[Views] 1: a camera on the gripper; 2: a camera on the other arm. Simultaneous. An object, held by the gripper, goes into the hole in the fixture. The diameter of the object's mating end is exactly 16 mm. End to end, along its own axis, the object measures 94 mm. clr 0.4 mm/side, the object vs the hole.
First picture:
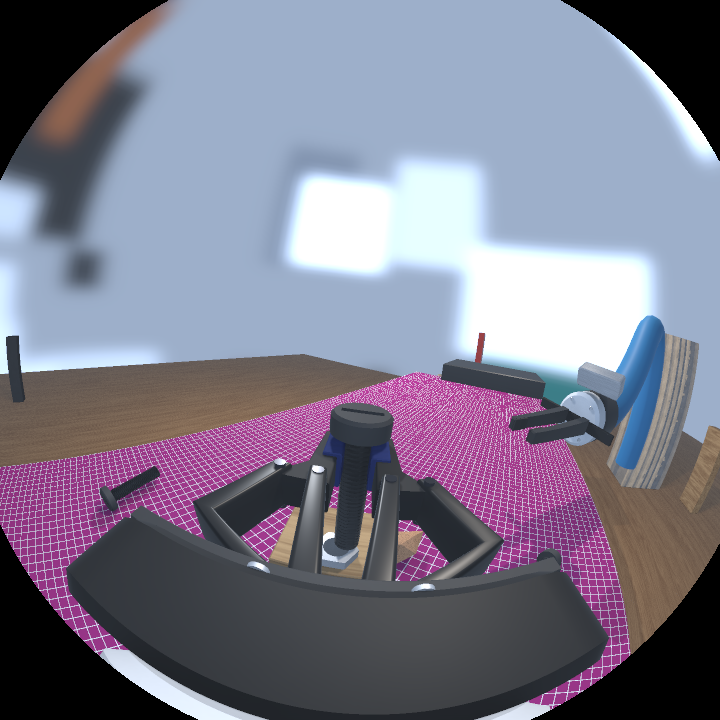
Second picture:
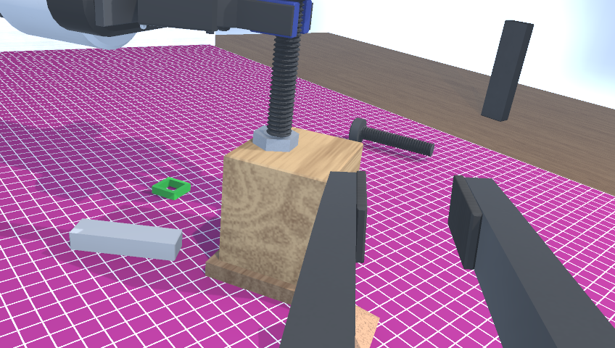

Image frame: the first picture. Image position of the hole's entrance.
[336, 546]
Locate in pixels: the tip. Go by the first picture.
[346, 542]
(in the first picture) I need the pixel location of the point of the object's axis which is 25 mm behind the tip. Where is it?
[349, 516]
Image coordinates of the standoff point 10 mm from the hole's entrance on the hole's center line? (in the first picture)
[337, 537]
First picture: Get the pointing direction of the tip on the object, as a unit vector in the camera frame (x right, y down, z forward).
[-0.12, 0.99, 0.12]
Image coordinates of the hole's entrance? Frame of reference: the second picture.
[276, 132]
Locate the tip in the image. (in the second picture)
[278, 133]
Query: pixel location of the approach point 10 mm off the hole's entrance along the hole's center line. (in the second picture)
[277, 117]
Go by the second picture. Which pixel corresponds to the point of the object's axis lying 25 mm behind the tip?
[282, 94]
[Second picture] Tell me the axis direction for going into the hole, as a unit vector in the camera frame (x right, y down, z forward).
[-0.11, 0.91, 0.40]
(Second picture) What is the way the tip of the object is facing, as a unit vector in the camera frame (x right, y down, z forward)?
[-0.11, 0.91, 0.40]
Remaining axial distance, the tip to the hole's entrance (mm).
2 mm
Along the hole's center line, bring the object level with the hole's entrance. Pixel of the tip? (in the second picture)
[278, 136]
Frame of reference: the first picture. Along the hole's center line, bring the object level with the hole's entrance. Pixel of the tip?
[346, 543]
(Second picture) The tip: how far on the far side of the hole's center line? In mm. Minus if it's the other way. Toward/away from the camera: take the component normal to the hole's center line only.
-7
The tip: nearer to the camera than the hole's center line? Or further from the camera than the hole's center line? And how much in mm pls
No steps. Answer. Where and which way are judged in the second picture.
7 mm nearer
